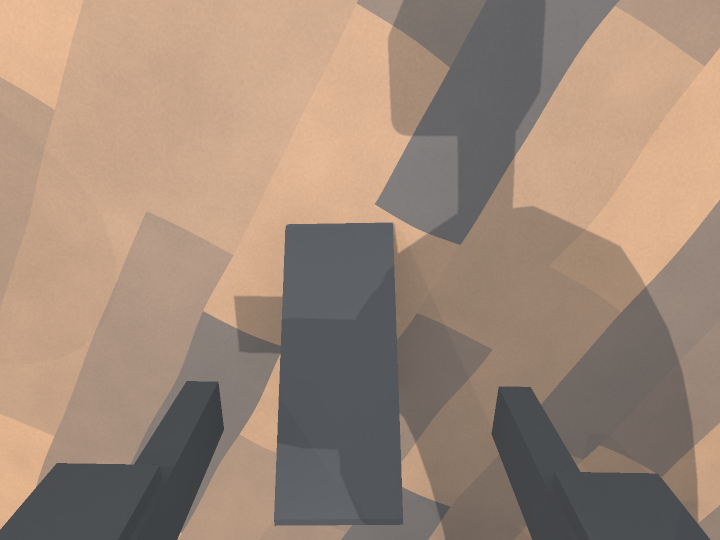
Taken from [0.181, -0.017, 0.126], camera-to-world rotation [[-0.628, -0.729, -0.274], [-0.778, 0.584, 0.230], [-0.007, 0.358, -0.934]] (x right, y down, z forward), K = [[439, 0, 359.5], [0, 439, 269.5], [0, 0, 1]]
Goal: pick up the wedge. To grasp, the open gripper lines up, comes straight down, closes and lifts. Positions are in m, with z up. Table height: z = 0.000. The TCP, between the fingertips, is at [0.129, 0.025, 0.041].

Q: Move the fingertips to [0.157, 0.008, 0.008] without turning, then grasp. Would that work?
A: No

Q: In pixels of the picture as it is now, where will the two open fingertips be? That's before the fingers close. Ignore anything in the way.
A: [231, 232] and [460, 236]
